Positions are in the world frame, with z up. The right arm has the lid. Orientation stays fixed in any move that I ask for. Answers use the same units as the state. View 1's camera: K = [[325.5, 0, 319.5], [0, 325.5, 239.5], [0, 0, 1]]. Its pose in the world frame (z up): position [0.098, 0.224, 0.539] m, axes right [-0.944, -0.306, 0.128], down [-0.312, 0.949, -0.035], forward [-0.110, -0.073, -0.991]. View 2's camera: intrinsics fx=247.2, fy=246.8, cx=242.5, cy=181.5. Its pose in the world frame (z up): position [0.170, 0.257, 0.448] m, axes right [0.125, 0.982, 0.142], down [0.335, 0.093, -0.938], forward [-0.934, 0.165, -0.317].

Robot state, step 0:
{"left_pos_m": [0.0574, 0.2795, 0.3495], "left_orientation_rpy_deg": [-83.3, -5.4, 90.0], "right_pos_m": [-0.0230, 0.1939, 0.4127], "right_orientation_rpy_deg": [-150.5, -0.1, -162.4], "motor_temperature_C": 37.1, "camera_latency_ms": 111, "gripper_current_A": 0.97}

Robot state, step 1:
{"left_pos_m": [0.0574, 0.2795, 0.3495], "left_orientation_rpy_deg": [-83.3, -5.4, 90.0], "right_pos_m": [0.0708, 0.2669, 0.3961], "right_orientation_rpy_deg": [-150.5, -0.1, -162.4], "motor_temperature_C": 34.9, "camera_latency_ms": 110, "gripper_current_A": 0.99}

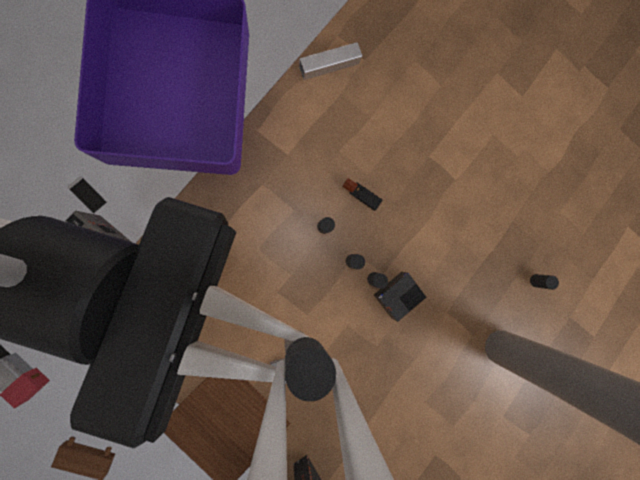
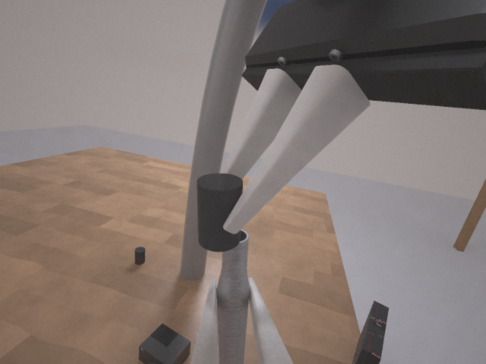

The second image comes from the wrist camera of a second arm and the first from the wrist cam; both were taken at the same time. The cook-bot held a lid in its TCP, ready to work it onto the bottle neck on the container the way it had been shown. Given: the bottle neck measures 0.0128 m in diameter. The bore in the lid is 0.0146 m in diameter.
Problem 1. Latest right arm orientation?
[-150.5, -0.1, -162.4]
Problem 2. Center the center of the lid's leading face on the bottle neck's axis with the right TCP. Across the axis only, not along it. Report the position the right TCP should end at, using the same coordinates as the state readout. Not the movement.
[0.0676, 0.2750, 0.3970]
